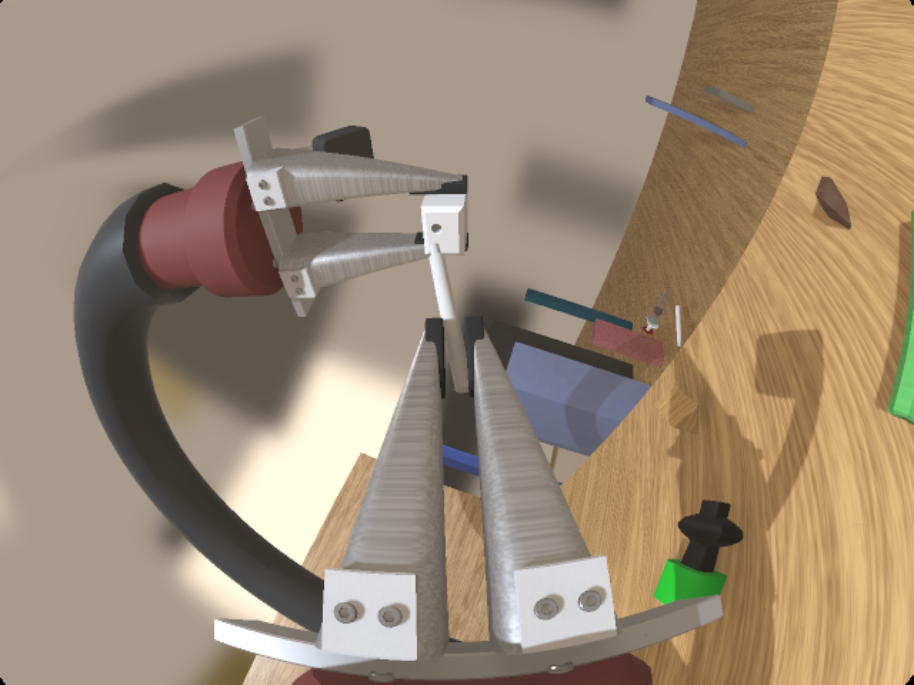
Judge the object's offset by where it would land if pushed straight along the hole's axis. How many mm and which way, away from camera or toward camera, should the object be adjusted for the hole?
2.8 mm toward the camera.
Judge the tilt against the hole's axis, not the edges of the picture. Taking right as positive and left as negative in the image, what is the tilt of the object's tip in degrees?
-19.0°
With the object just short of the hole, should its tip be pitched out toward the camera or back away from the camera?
Back away from the camera
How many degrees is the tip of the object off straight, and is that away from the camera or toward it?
12.8°, toward the camera
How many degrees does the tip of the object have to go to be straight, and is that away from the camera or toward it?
12.8°, away from the camera
